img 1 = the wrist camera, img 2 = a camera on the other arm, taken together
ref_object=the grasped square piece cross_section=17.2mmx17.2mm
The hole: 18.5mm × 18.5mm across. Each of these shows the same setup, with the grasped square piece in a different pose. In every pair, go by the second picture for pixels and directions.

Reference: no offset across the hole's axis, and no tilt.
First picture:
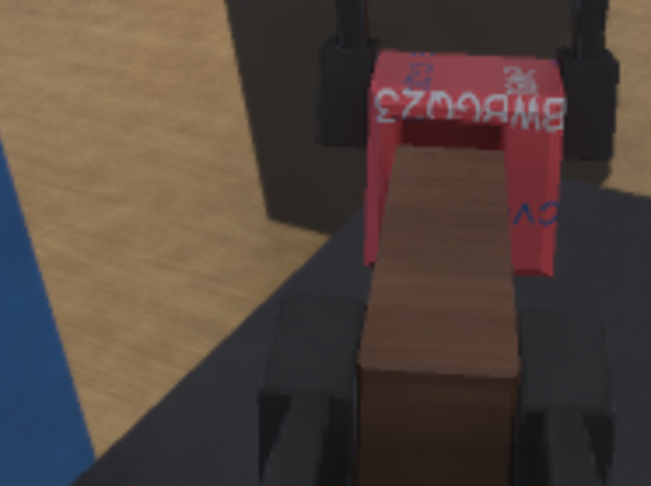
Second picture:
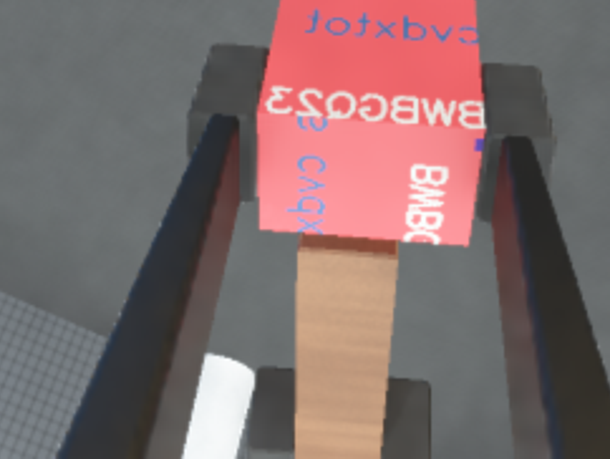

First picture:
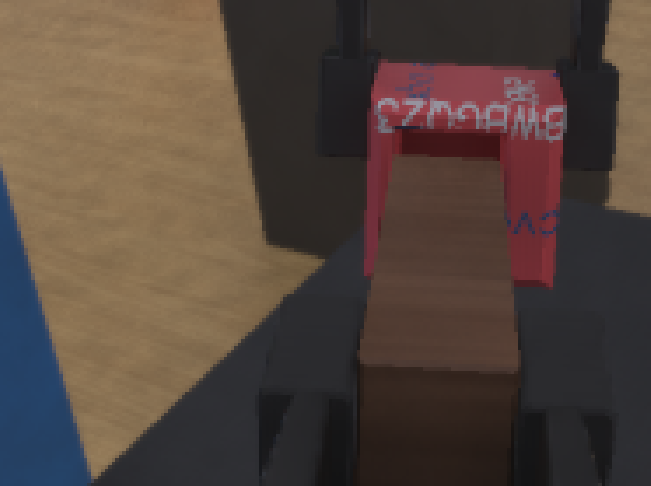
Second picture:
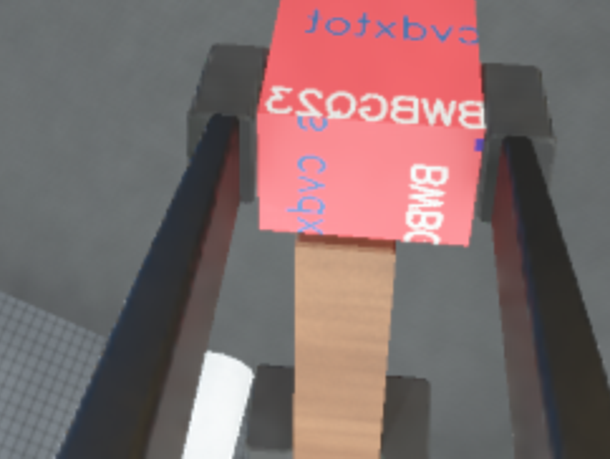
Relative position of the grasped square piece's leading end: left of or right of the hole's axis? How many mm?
0 mm

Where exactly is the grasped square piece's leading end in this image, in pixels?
(348, 207)

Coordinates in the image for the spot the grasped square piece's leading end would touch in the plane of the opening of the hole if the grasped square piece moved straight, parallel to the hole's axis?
(350, 171)

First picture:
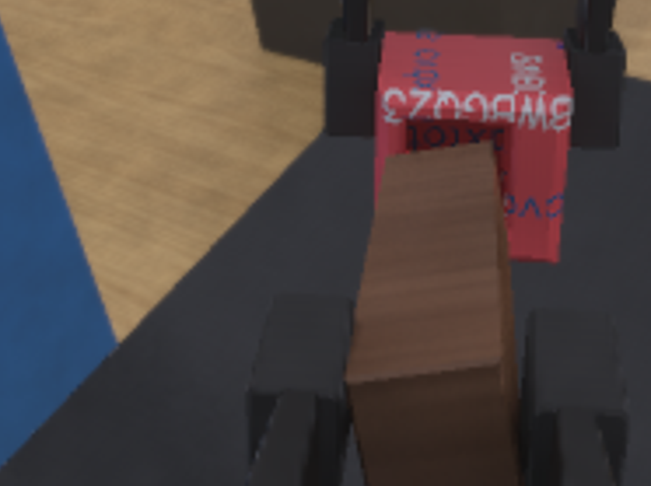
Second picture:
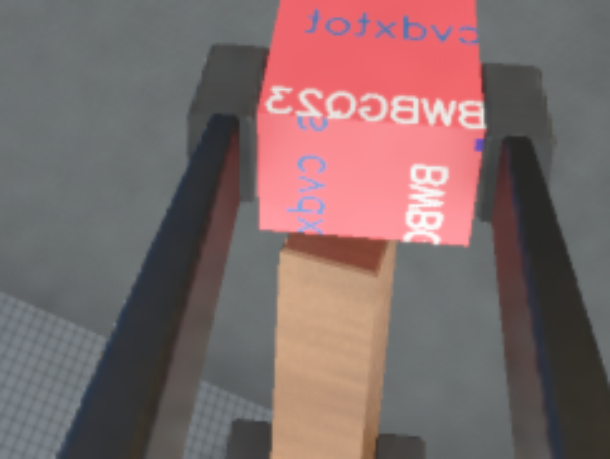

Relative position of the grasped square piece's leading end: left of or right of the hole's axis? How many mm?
1 mm left

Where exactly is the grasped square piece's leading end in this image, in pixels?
(342, 226)

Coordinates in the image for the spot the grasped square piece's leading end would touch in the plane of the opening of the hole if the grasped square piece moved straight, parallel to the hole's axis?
(344, 181)

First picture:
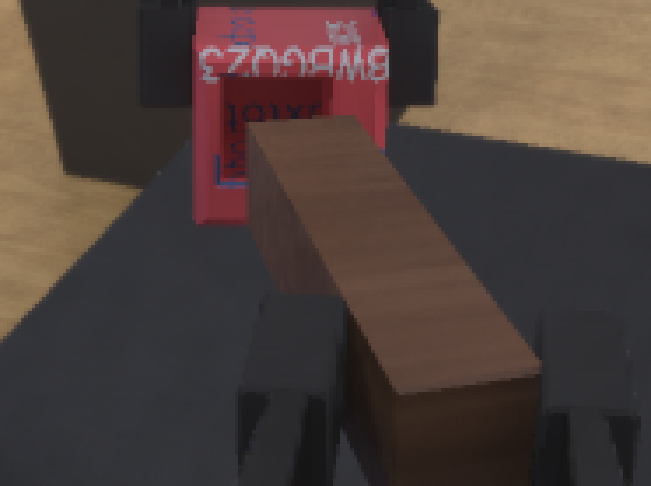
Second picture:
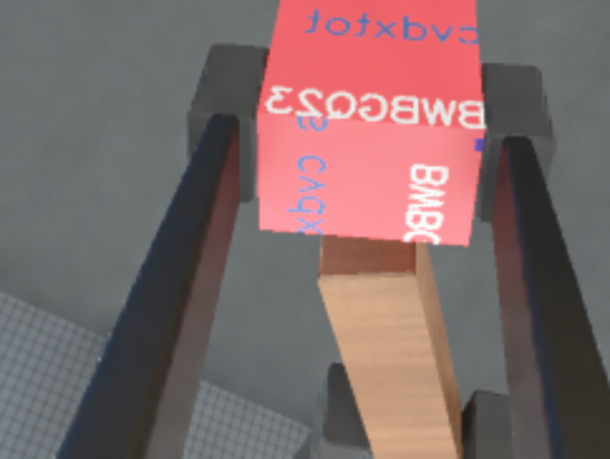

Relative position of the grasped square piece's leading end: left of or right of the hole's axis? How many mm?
3 mm right

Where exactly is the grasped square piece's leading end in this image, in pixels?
(367, 233)

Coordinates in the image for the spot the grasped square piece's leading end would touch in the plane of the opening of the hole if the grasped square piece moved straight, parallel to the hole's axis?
(371, 173)

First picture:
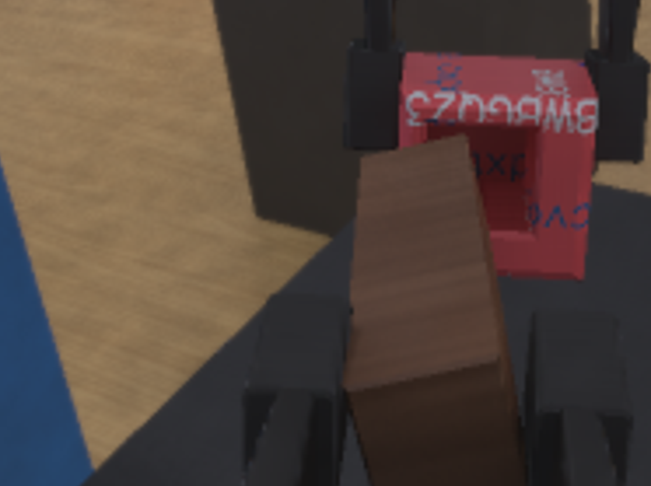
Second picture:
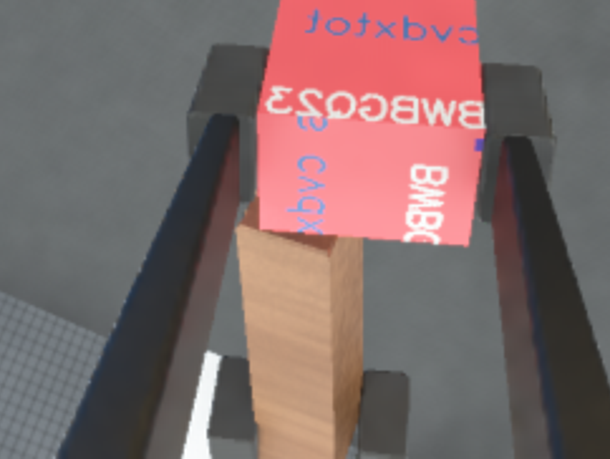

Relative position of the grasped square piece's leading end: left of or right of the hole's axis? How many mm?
9 mm left

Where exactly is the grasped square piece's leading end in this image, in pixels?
(300, 201)

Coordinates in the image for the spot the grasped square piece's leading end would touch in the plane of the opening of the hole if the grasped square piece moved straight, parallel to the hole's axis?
(301, 170)
